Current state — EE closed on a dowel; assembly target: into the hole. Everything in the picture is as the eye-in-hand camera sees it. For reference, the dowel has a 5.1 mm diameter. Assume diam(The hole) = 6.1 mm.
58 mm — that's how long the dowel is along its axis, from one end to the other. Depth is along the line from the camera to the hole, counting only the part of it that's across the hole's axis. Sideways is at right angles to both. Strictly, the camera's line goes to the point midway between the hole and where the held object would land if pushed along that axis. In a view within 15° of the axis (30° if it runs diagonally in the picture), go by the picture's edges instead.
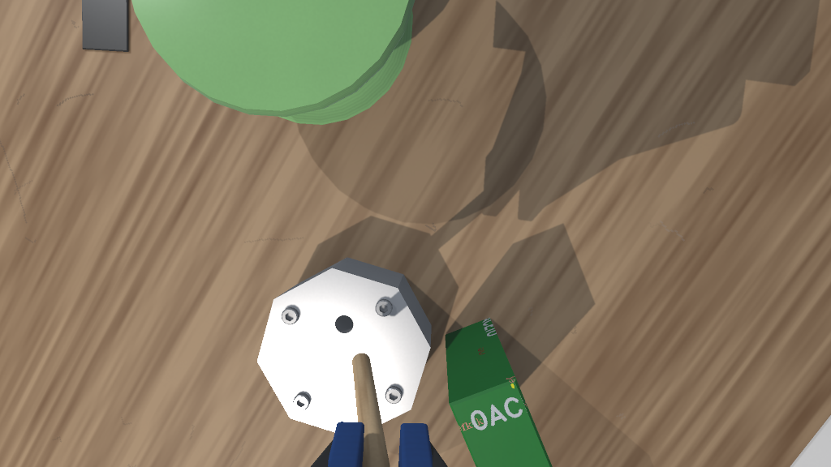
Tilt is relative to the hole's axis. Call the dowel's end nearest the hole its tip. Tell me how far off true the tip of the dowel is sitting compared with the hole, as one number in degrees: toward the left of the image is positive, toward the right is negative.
14°
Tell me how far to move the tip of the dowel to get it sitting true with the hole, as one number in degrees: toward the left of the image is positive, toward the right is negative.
-14°
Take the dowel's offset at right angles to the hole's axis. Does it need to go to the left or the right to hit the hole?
left
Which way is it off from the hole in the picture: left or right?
Right
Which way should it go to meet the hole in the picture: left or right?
Left
